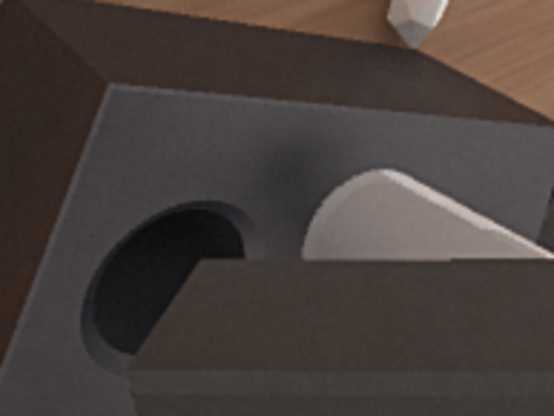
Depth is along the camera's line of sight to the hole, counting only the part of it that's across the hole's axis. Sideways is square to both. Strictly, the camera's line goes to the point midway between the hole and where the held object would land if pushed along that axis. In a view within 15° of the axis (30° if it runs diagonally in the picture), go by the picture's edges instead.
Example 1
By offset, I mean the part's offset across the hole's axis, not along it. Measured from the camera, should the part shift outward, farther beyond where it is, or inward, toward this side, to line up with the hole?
Inward

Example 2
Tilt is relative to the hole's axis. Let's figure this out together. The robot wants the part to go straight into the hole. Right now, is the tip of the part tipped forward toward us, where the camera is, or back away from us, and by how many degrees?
Back away from us, 6 degrees.

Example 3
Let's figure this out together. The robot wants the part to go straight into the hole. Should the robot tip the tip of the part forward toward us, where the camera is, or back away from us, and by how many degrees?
Forward toward us, 6 degrees.

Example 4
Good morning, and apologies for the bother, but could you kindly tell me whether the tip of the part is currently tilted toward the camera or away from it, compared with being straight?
Away

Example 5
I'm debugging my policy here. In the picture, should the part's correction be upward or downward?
Downward

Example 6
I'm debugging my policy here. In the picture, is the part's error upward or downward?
Upward

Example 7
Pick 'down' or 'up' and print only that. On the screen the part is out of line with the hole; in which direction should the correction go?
down
